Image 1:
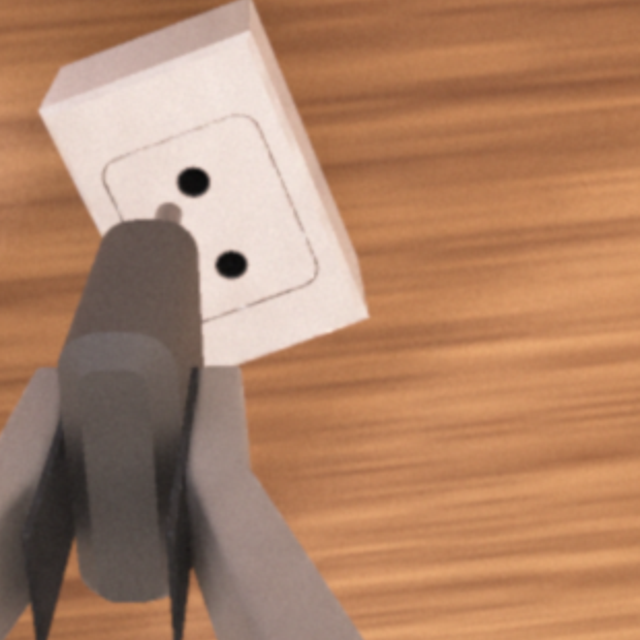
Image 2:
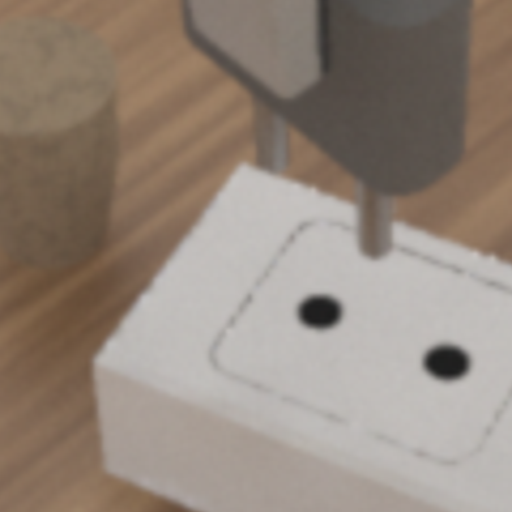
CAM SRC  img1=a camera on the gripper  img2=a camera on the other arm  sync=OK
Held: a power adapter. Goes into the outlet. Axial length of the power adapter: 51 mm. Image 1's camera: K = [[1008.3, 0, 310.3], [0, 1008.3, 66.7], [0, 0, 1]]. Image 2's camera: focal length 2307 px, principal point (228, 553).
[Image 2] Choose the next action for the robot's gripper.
Swing the power adapter's tail end 3° further from the camera, pivoting on its tip. Twist it 20° anticlockwise, as seen from its tail end. Shift the power adapter 8.1 mm to the right. Then slide it straight in.
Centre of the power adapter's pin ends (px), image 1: (172, 263)
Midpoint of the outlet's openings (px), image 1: (212, 224)
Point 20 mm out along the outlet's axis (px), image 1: (209, 279)
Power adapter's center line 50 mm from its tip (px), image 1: (123, 485)
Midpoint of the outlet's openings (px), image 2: (382, 336)
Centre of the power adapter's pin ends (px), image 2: (323, 205)
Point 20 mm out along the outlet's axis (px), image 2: (387, 234)
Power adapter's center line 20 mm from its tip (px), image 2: (321, 93)
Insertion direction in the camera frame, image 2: [0.03, 0.57, 0.82]
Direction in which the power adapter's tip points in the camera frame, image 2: [0.05, 0.53, 0.85]
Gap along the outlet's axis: 24.6 mm
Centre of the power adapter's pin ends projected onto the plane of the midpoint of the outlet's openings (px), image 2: (322, 333)
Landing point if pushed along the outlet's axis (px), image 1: (181, 197)
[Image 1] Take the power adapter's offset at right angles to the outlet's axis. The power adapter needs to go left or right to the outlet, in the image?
Right
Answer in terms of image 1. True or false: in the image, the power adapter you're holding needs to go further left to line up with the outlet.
False
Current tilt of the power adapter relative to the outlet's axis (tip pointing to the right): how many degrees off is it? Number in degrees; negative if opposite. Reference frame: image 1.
+3
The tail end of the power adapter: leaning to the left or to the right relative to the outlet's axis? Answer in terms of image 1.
Left
